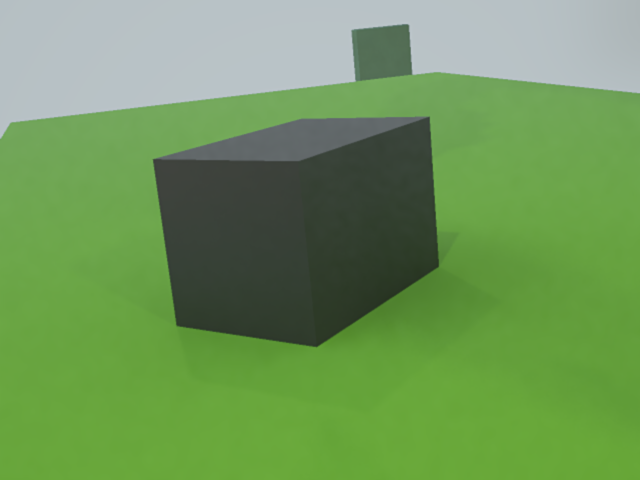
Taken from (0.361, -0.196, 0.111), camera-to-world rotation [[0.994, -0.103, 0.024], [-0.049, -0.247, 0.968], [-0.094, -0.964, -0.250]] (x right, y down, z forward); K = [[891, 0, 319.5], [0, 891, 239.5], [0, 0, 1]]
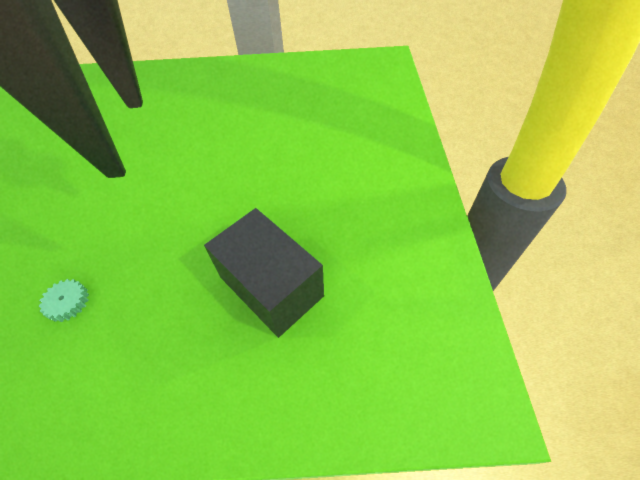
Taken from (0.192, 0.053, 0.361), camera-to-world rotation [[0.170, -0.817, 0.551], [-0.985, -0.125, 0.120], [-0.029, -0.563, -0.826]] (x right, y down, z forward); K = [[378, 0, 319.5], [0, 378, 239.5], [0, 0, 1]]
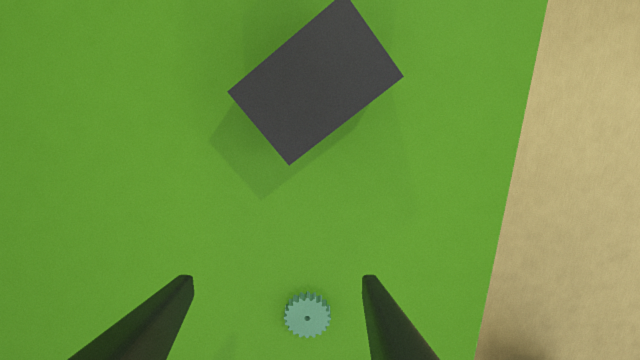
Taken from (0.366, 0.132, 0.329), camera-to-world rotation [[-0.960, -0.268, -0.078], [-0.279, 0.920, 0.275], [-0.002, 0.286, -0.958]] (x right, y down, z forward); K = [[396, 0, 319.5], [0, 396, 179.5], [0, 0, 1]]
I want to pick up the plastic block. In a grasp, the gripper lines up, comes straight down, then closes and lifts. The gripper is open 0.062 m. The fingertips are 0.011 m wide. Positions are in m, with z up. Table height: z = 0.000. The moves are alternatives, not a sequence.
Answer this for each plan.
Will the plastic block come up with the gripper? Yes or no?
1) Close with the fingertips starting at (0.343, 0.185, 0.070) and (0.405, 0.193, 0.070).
No
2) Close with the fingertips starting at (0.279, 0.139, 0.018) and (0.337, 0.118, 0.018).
No
